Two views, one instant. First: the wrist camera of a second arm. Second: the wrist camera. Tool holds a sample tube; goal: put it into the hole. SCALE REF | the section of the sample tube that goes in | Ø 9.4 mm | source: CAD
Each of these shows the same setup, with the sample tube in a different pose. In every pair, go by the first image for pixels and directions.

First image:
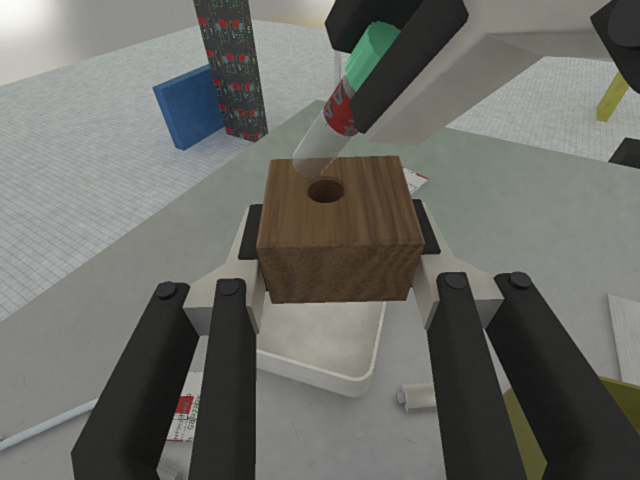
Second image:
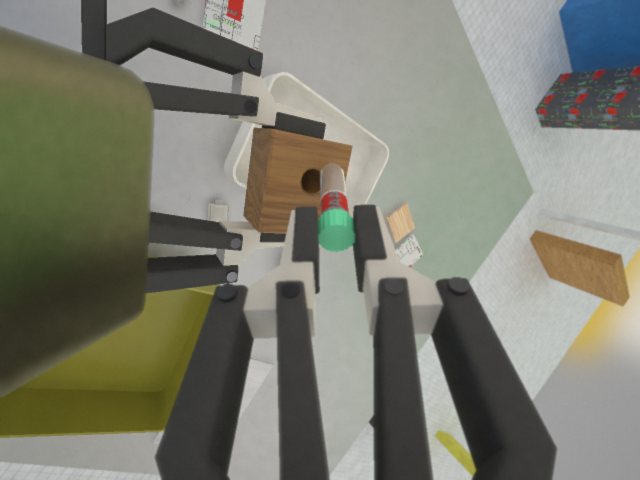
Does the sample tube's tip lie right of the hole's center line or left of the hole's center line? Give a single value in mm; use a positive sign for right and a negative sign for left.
-4.8

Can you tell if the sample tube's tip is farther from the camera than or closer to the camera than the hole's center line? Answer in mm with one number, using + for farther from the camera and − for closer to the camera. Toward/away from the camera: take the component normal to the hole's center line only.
+5.4

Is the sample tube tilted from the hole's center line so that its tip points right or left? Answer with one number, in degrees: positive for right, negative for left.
-27
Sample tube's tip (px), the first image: [307, 164]
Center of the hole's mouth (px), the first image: [325, 188]
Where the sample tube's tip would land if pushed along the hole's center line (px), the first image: [308, 177]
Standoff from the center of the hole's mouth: 4.5 mm

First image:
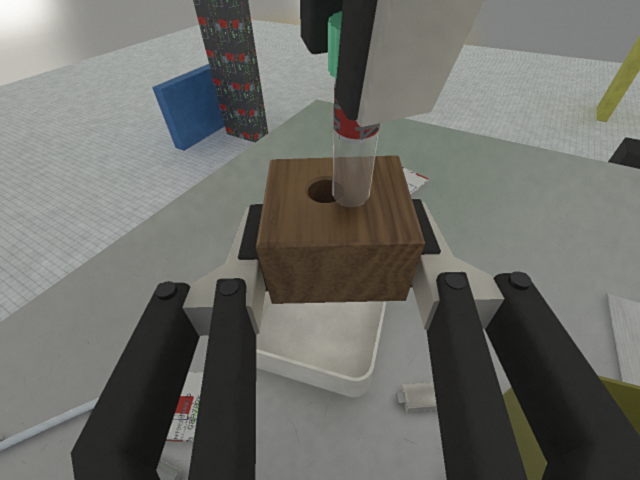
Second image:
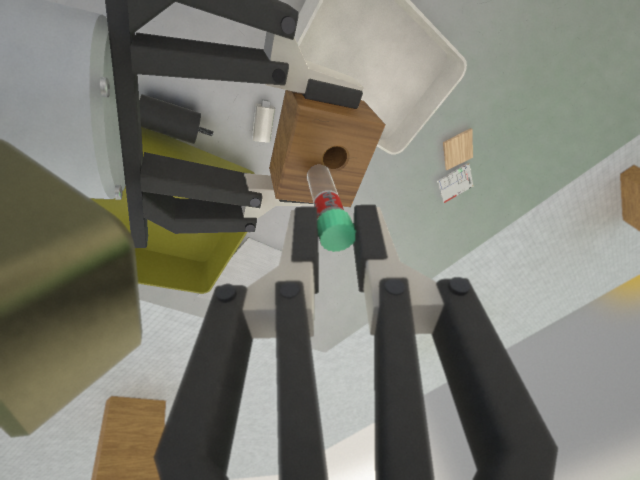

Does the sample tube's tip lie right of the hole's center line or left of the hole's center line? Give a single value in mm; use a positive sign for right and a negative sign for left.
+6.7

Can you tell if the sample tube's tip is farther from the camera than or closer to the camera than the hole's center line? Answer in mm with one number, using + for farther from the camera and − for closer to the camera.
-6.0

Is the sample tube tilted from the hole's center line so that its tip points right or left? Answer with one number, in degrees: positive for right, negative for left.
-1
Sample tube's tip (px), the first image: [350, 195]
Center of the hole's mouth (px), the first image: [325, 188]
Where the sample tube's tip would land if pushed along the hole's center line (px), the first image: [350, 203]
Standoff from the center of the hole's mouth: 2.9 mm
